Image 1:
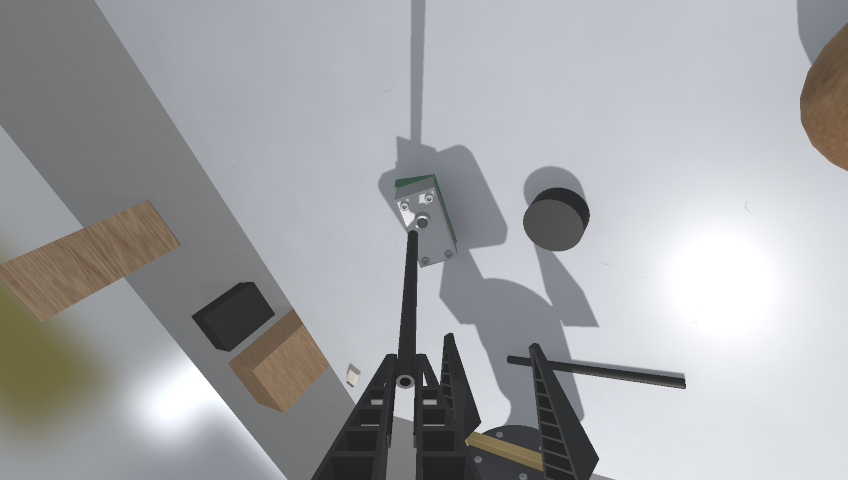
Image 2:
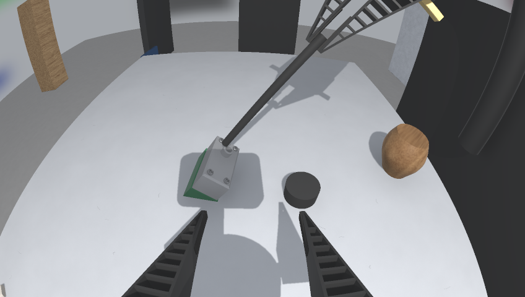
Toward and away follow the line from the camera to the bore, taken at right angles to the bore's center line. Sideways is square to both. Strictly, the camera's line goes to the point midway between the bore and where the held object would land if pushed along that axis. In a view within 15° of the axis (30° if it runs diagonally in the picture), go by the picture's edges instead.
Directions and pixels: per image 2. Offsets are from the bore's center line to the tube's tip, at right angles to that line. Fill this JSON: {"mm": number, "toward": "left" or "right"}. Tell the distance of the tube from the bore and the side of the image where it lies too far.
{"mm": 6, "toward": "left"}

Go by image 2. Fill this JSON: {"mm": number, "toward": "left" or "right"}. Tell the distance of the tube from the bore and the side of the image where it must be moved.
{"mm": 6, "toward": "right"}

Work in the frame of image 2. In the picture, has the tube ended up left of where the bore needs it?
Yes

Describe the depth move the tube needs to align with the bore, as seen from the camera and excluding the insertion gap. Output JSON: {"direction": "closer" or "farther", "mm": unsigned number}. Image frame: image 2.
{"direction": "farther", "mm": 5}

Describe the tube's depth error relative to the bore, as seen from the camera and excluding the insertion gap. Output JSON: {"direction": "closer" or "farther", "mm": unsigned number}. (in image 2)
{"direction": "closer", "mm": 5}
